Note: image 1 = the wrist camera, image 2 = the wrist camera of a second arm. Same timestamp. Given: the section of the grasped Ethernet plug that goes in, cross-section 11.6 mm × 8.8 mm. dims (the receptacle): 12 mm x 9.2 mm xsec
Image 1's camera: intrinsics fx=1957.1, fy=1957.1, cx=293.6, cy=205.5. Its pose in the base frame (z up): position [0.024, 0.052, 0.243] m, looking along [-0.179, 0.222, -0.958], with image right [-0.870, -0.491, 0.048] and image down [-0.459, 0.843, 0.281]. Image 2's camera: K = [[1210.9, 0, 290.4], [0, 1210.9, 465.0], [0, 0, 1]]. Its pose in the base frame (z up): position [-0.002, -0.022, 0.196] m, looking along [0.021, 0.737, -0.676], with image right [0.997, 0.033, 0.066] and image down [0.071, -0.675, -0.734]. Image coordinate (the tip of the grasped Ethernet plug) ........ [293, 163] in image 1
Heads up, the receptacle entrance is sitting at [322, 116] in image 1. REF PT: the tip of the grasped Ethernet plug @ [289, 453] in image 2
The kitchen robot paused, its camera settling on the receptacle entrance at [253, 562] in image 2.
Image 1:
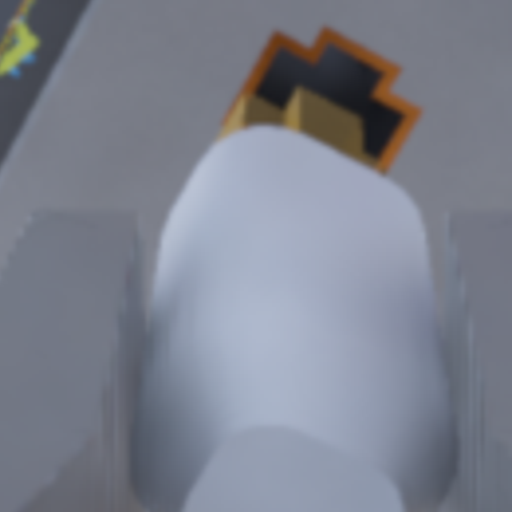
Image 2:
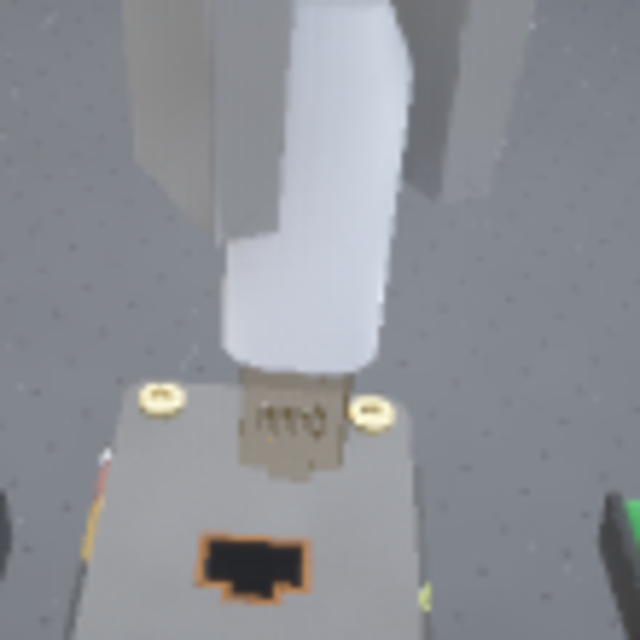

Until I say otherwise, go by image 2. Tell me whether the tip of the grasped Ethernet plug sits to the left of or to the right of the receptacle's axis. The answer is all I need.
Right
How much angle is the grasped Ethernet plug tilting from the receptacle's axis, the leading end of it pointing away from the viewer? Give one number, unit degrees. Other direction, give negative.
-6
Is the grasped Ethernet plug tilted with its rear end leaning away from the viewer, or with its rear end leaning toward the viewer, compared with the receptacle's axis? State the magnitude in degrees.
6° away
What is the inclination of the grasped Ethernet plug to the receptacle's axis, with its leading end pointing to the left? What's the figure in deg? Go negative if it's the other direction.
0
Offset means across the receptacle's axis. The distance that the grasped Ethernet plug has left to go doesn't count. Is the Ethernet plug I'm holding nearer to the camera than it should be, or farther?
It's farther than it should be.
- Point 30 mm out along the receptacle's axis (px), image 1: [350, 222]
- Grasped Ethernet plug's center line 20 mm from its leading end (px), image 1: [293, 270]
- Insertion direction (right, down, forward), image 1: [-0.05, -0.28, 0.96]
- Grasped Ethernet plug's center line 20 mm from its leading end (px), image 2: [302, 298]
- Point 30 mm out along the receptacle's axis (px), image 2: [266, 370]
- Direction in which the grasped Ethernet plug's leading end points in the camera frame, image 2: [-0.07, 0.80, 0.60]
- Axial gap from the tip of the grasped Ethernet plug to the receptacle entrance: 17.7 mm
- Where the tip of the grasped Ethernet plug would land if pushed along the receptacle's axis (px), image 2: [280, 558]
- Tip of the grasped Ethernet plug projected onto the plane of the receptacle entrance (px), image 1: [282, 107]
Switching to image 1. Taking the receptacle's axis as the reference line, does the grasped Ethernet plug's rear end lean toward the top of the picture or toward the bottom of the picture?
Down
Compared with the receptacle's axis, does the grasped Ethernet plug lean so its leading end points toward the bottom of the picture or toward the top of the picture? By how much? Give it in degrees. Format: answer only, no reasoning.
5° up
